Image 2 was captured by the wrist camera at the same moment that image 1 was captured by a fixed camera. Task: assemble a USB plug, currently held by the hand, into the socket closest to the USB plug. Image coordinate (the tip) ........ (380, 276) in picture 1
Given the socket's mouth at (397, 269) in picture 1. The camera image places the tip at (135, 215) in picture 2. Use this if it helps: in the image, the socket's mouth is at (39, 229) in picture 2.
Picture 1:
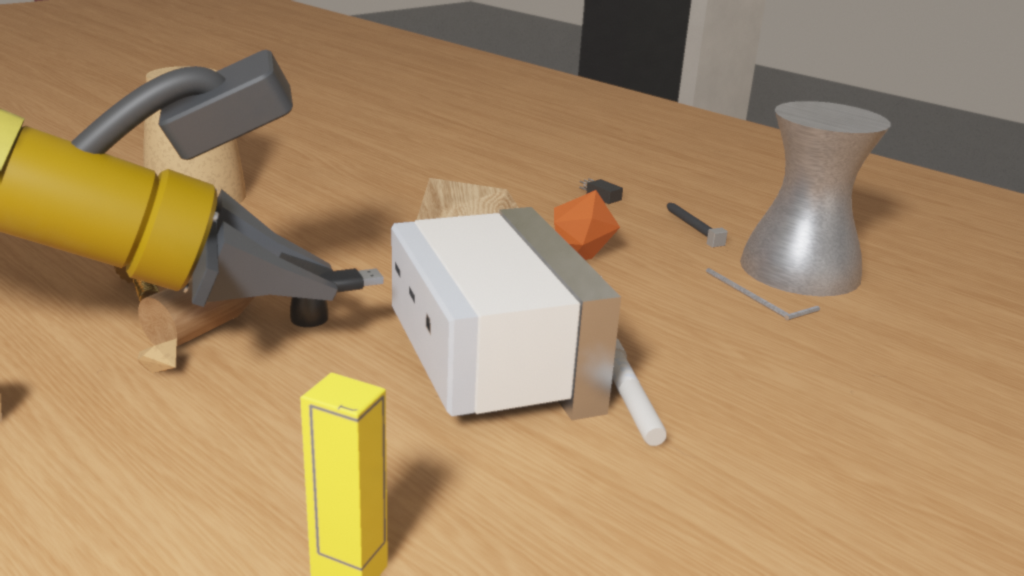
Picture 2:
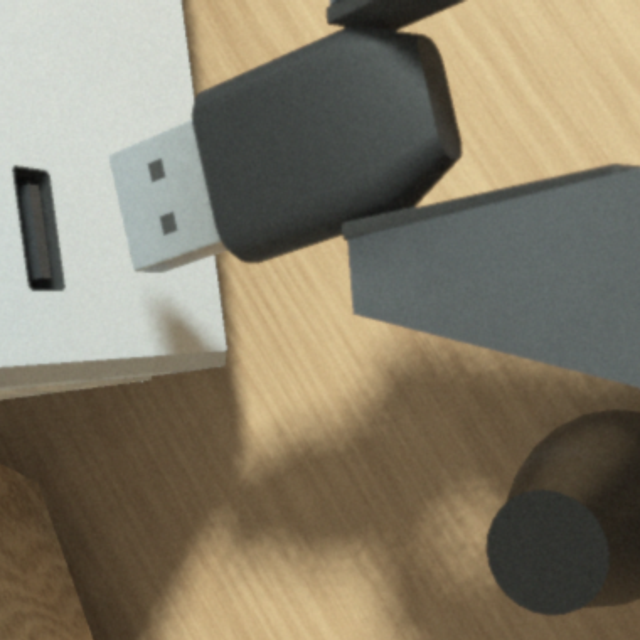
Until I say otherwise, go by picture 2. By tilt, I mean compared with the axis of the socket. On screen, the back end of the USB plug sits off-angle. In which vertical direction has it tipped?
Up

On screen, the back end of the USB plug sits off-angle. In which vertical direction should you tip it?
Down

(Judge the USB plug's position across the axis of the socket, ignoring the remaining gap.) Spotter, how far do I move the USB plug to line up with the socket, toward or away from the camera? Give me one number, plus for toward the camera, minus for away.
+3 mm

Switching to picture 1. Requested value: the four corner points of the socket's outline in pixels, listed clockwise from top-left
(394, 260), (400, 270), (400, 278), (394, 268)

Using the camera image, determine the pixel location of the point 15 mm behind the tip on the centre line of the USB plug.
(354, 279)

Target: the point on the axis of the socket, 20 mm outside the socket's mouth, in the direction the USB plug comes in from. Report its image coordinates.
(362, 273)

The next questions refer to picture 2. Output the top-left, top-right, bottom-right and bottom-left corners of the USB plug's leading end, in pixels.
(106, 155), (137, 160), (162, 273), (132, 272)

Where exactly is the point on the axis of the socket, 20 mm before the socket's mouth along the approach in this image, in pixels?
(197, 193)

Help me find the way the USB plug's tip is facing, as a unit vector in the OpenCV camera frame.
[-0.86, 0.20, 0.47]

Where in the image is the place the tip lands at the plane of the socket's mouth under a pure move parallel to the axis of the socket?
(60, 232)

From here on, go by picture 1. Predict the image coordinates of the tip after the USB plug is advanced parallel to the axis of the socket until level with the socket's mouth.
(397, 274)

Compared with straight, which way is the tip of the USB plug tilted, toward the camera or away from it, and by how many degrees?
Away from the camera, 7°

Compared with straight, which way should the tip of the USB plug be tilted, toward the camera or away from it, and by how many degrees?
Toward the camera, 7°

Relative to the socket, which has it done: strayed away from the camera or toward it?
away

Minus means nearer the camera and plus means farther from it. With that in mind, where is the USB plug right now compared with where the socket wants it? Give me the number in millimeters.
+1 mm
